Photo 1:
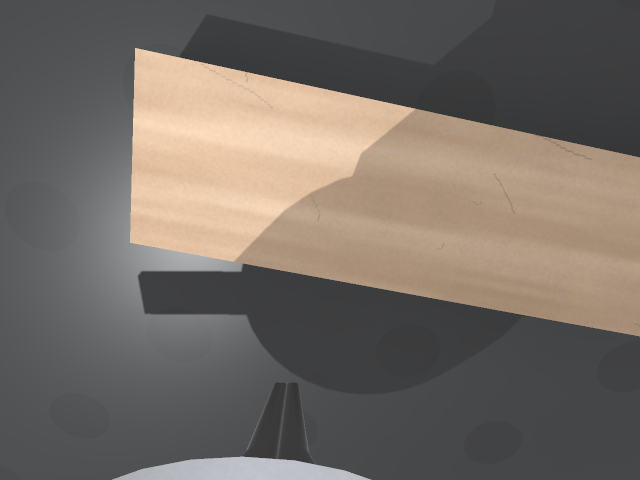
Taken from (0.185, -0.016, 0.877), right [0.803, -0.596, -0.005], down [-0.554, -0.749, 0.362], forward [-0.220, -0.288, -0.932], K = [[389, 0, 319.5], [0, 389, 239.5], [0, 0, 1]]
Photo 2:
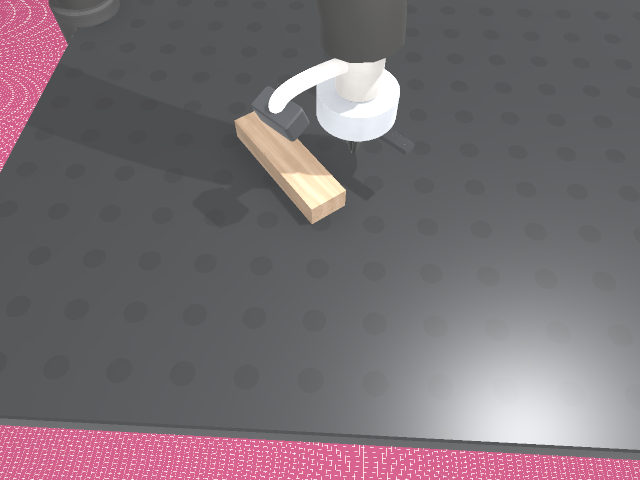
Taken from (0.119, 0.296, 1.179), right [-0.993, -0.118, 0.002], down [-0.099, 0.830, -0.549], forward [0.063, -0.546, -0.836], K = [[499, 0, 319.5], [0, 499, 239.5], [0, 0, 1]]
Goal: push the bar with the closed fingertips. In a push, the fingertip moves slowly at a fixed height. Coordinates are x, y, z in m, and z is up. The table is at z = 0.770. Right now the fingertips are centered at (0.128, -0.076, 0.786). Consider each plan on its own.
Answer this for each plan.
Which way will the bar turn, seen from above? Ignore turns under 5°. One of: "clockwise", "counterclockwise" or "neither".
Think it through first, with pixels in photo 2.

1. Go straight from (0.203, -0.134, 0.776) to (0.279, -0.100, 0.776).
Center of mass: (287, 161)
Path: (291, 115) to (220, 130)
Looking along the push, its line passes 0.073 m right of the center of mass.
Pushing on the right turns it counterclockwise.
Answer: counterclockwise

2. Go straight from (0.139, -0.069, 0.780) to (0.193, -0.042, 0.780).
Center of mass: (287, 161)
Path: (341, 159) to (287, 173)
Looking along the push, its line passes 0.014 m left of the center of mass.
Pushing on the left turns it clockwise.
Answer: clockwise

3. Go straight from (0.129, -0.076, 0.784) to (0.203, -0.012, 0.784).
Center of mass: (287, 161)
Path: (351, 152) to (273, 193)
Looking along the push, its line passes 0.029 m left of the center of mass.
Pushing on the left turns it clockwise.
Answer: clockwise

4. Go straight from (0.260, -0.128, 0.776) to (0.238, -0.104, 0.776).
Center of mass: (287, 161)
Path: (242, 114) to (257, 131)
Looking along the push, its line passes 0.001 m right of the center of mass.
That leaves almost no lever to turn it.
Answer: neither

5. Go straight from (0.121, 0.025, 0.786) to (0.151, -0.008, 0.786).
Center of mass: (287, 161)
Path: (350, 230) to (324, 200)
The line of the push goes through the center of mass.
That leaves almost no lever to turn it.
Answer: neither
